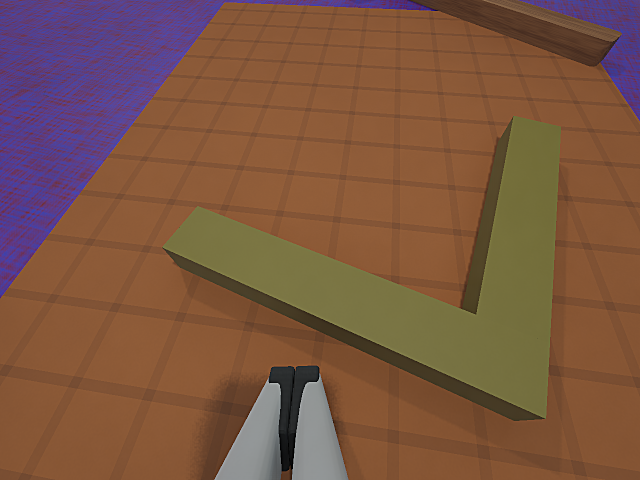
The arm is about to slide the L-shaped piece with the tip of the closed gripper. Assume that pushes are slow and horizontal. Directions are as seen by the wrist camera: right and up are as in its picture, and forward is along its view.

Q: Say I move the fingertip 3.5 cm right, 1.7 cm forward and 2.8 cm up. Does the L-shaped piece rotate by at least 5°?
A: No
